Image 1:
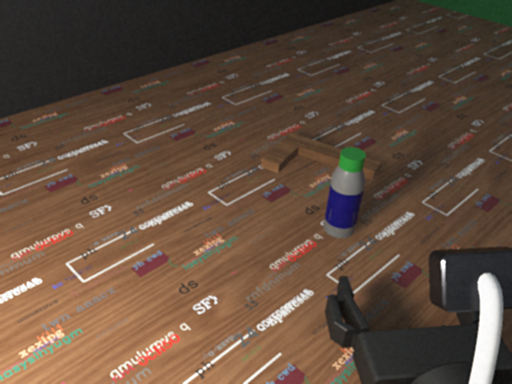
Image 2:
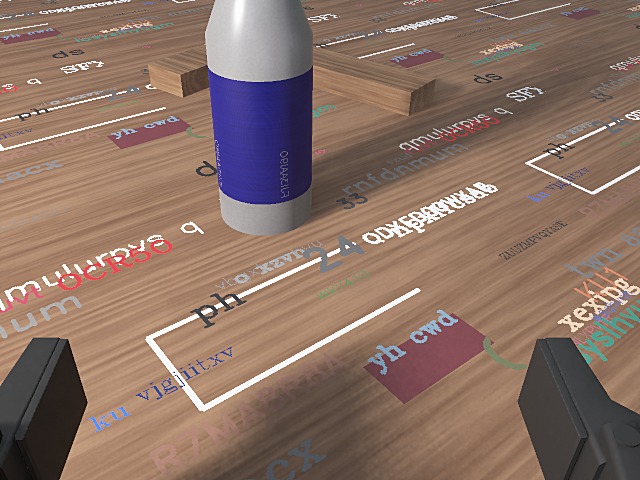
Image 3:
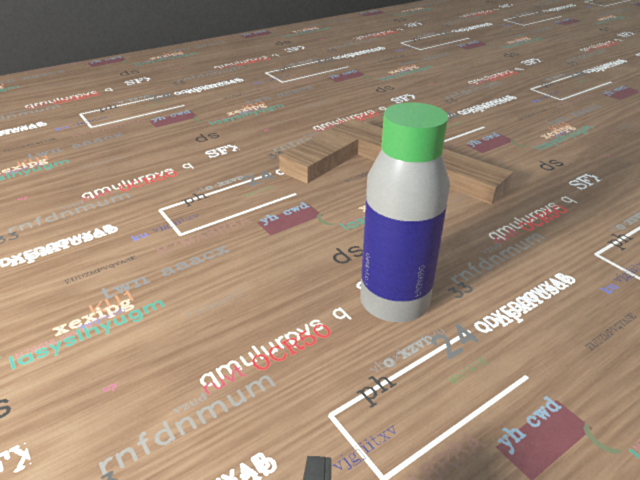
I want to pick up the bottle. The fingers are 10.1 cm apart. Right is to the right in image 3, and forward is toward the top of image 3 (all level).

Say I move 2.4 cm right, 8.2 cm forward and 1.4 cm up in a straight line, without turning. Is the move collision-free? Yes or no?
Yes
